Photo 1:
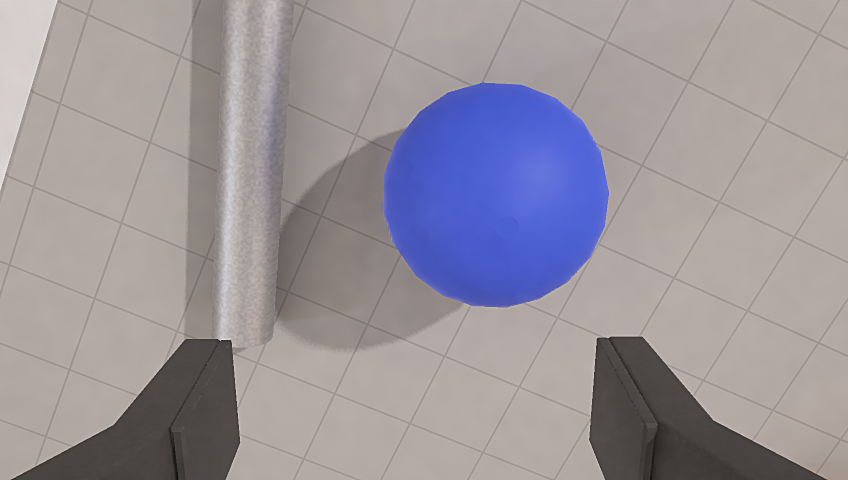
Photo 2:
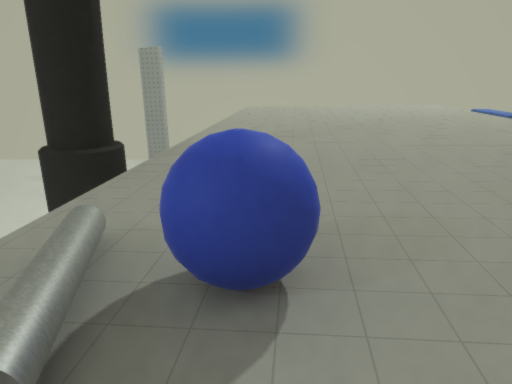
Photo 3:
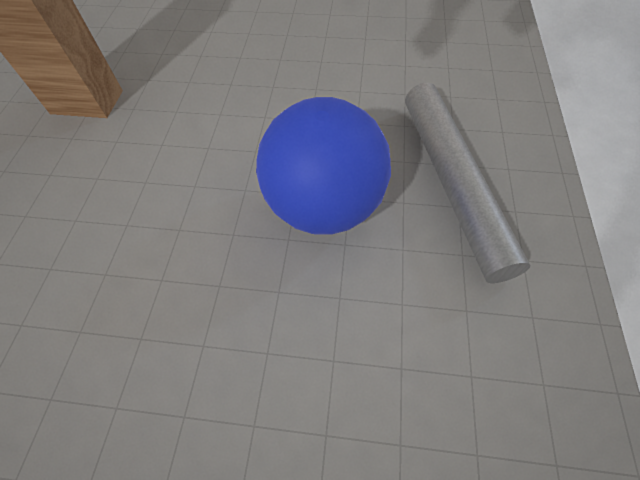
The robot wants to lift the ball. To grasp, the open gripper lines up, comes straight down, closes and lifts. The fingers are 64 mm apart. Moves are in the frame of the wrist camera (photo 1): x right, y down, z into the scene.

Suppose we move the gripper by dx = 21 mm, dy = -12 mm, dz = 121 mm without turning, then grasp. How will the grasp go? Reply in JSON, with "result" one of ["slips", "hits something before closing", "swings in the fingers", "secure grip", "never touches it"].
{"result": "slips"}
